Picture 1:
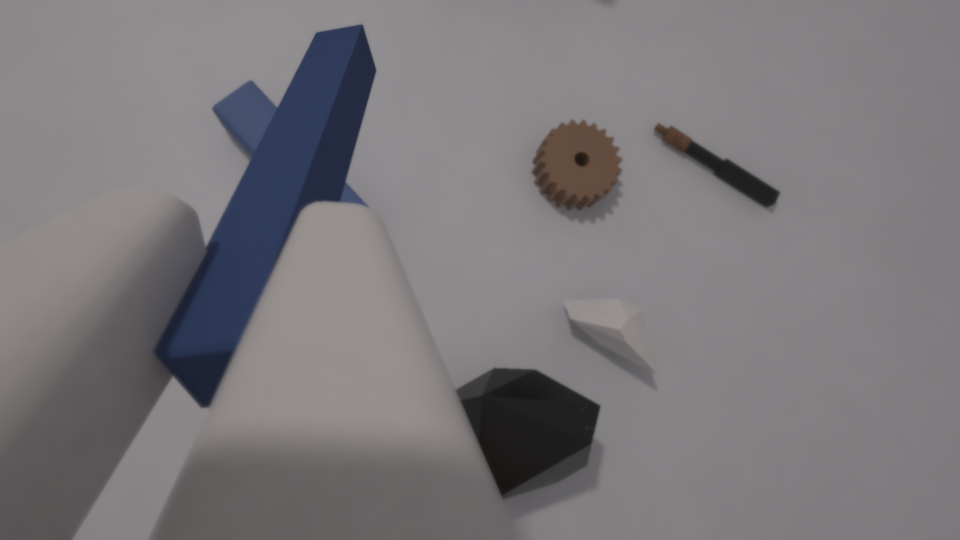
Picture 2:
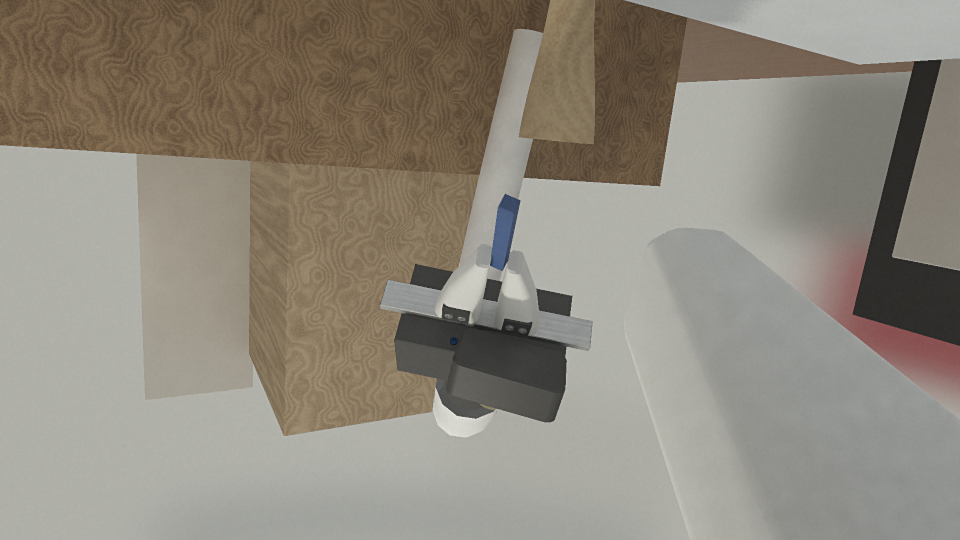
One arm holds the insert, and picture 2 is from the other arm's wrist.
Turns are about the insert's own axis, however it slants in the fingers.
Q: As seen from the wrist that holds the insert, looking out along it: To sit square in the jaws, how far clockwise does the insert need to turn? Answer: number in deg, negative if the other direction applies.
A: 14

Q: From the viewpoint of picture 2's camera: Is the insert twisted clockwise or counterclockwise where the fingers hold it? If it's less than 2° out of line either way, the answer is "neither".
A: Clockwise

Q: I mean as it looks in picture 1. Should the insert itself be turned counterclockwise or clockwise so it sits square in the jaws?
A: Clockwise
